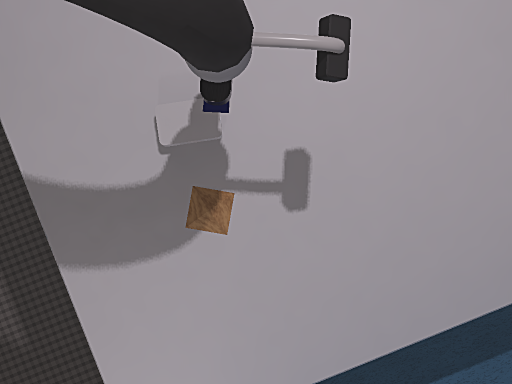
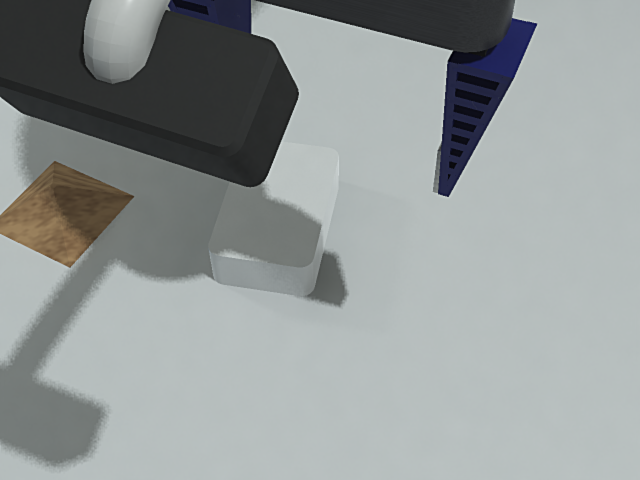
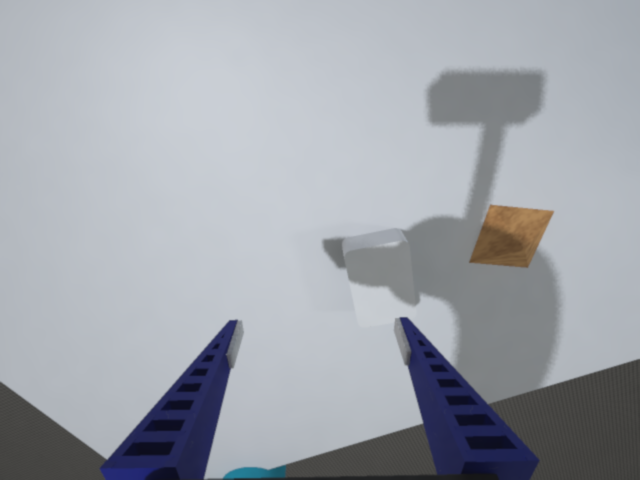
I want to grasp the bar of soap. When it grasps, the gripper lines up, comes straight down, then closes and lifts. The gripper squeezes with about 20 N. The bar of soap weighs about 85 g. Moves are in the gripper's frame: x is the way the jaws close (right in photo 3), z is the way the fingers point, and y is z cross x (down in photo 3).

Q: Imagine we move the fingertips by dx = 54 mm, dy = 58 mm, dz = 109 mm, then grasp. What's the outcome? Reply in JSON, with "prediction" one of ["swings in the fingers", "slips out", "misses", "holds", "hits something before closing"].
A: {"prediction": "holds"}

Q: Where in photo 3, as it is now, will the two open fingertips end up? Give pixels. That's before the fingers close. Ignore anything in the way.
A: [335, 291] and [420, 290]

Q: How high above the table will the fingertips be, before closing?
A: 12 mm
